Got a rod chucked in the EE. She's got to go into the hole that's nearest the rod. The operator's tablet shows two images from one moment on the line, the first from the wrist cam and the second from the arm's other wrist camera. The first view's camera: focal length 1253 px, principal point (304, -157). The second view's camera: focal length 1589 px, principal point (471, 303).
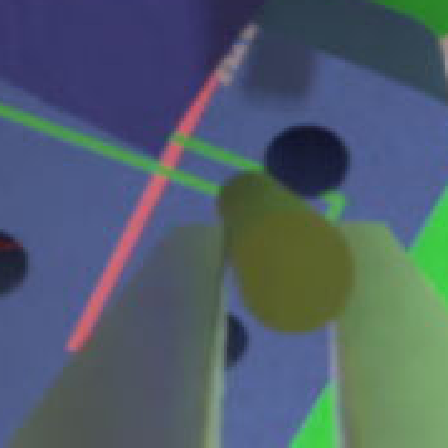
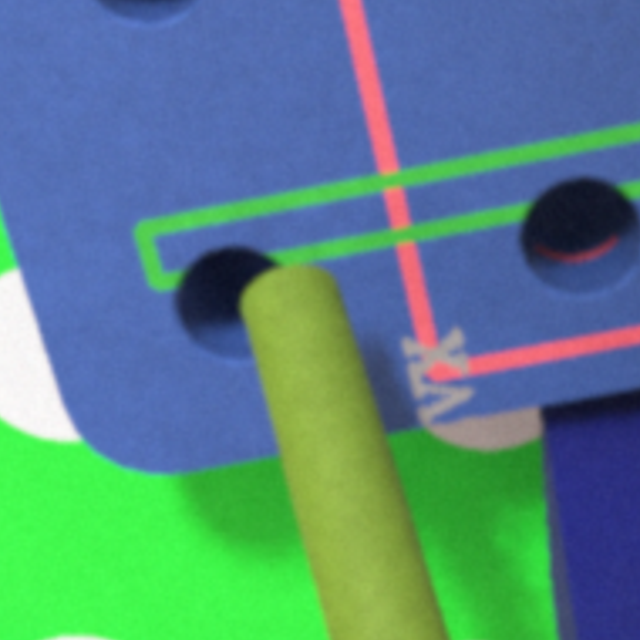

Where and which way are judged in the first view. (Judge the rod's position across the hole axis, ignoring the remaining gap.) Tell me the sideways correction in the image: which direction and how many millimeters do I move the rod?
Right, 8 mm

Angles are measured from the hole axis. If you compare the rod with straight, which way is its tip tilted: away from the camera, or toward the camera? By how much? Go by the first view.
Away from the camera, 33 degrees

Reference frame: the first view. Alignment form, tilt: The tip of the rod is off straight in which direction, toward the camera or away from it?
The tip is off straight by 33° away from the camera.

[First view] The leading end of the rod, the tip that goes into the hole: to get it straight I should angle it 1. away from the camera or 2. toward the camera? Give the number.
2

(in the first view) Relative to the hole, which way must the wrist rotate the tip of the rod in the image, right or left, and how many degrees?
Right, 4 degrees

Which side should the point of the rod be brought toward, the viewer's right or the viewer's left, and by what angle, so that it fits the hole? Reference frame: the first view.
The viewer's right, 4°

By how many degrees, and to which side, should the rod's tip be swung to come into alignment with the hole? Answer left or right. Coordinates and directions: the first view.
4 degrees, right
